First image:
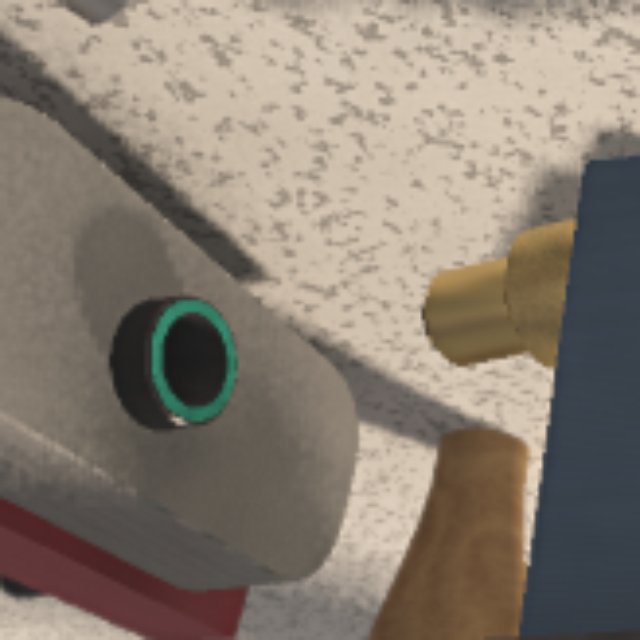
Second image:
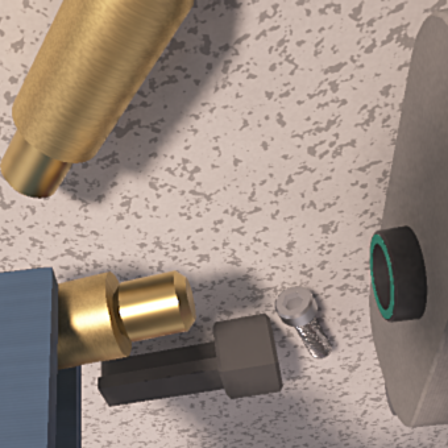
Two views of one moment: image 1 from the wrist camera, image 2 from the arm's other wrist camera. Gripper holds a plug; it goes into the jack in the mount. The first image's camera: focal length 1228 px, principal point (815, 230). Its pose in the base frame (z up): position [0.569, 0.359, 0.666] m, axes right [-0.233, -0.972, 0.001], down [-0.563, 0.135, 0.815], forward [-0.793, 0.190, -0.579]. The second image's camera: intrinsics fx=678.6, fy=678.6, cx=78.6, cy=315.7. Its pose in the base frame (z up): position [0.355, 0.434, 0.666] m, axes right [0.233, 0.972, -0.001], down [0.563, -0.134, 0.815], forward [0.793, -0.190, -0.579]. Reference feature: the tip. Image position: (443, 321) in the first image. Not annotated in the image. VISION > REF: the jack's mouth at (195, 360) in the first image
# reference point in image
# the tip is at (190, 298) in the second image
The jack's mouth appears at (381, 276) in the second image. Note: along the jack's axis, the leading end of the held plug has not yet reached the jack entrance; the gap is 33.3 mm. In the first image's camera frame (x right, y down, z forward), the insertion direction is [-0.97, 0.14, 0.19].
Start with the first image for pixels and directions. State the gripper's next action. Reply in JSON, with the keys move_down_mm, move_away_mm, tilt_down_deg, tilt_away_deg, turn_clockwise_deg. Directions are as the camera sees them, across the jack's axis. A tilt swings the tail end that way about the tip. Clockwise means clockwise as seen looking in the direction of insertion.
{"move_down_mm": 0.8, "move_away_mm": -0.6, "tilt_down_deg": 4, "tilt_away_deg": 6, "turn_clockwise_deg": 0}
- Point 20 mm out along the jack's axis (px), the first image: (340, 341)
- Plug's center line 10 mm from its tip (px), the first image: (516, 305)
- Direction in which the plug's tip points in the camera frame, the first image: [-0.94, 0.21, 0.29]
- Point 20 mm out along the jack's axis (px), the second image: (264, 292)
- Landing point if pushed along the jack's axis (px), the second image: (379, 272)
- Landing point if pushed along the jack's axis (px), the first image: (197, 353)
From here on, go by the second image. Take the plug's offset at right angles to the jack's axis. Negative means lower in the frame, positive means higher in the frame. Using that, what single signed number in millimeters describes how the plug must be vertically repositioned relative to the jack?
-0.8 mm
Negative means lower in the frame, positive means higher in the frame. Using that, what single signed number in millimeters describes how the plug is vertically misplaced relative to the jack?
+0.8 mm
